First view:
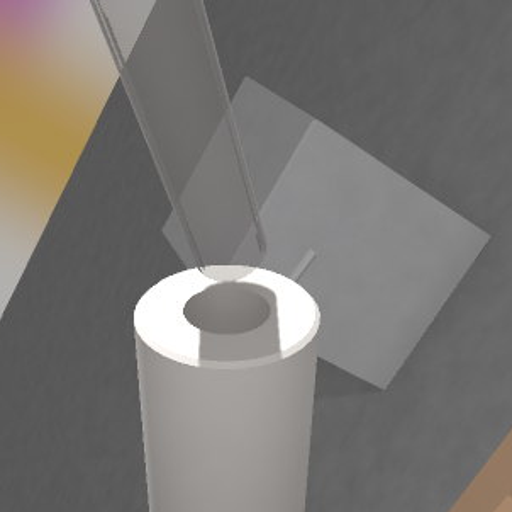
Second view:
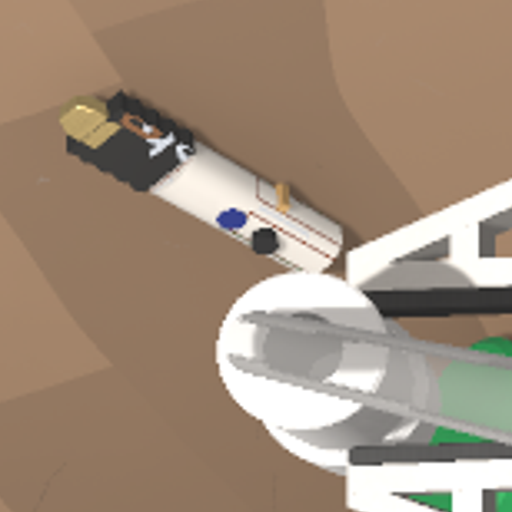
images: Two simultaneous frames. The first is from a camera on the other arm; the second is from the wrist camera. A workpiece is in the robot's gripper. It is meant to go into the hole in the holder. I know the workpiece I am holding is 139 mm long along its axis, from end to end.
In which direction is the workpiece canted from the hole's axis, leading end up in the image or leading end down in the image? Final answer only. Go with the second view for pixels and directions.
Up

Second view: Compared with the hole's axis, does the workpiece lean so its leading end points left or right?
Left

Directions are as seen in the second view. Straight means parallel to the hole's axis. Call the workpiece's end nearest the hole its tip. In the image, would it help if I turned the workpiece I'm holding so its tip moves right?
Yes
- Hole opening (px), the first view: [226, 309]
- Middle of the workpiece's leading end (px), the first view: [229, 249]
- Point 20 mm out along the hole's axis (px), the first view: [226, 33]
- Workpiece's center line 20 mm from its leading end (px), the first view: [163, 49]
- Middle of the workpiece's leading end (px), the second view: [257, 342]
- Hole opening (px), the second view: [303, 349]
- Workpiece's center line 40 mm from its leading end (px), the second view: [444, 385]
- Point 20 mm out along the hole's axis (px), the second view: [270, 319]
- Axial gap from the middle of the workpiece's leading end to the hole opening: 0.33 cm
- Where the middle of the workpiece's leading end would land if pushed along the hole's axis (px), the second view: [263, 347]
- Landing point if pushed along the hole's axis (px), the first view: [229, 287]

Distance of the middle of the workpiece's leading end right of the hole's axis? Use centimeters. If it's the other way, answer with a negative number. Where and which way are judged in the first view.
0.02
